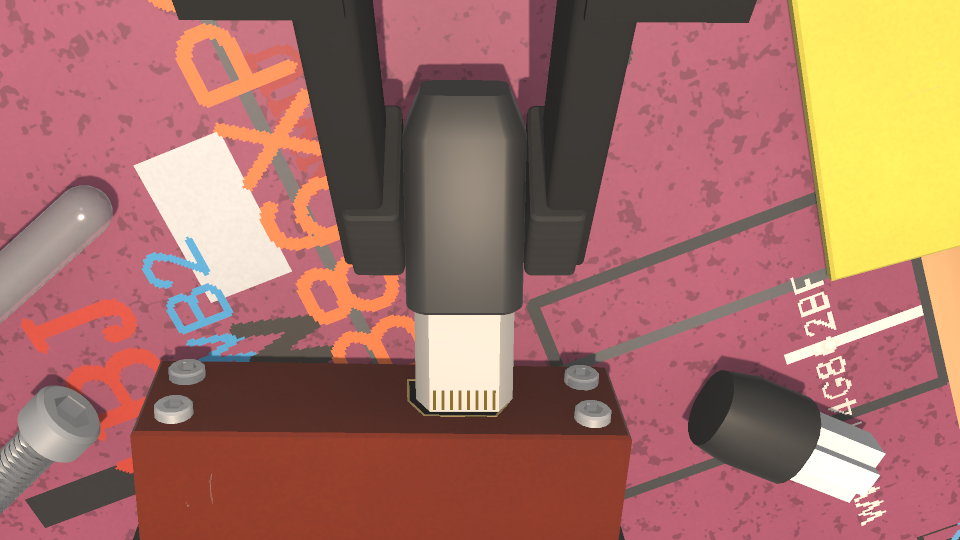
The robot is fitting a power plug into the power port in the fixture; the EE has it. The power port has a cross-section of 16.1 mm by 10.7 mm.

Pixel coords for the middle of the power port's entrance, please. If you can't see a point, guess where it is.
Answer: (458, 397)

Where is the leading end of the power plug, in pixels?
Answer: (464, 397)

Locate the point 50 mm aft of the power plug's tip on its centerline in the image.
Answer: (464, 95)

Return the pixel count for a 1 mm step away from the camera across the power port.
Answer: 3.2

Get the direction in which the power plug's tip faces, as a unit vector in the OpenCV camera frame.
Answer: [-0.01, 0.93, 0.38]

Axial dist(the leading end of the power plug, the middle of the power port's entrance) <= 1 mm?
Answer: yes

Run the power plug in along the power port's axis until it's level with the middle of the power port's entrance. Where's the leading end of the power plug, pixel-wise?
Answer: (464, 400)

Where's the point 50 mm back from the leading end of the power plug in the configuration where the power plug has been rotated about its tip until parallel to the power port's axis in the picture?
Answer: (481, 99)

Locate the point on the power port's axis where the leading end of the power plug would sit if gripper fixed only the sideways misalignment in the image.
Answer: (458, 393)

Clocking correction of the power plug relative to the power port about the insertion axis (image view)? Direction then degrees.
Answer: CCW 3 deg

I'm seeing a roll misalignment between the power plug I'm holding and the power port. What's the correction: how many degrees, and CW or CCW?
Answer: 3° CCW

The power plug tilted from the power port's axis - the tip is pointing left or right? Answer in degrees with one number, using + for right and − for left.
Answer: 3

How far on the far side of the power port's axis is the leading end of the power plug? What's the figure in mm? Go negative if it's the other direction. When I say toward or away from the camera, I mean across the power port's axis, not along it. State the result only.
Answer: -1

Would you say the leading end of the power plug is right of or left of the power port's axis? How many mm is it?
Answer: right, 1 mm

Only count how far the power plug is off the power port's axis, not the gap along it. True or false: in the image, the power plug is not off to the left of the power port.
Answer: True

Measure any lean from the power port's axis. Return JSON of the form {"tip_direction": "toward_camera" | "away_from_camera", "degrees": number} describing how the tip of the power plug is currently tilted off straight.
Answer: {"tip_direction": "toward_camera", "degrees": 2}

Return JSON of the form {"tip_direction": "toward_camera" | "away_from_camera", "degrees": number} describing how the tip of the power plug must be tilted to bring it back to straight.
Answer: {"tip_direction": "away_from_camera", "degrees": 2}
